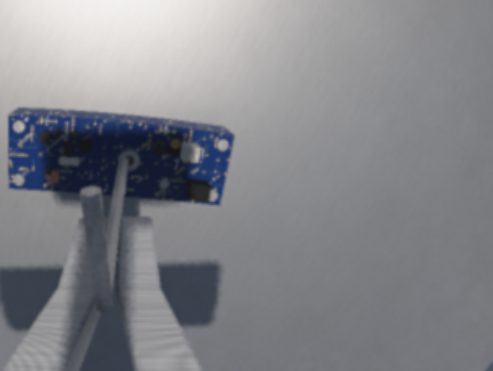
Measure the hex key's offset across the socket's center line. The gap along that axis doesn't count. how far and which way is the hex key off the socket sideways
2.3 mm left
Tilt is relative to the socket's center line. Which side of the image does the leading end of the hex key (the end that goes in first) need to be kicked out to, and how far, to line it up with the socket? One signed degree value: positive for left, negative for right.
5°
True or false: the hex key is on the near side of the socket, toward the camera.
True
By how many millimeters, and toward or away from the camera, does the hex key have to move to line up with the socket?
3.2 mm away from the camera.
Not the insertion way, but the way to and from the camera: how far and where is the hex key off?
3.2 mm too close to the camera
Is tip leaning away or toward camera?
toward
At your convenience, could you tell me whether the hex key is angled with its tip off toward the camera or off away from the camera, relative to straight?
Toward
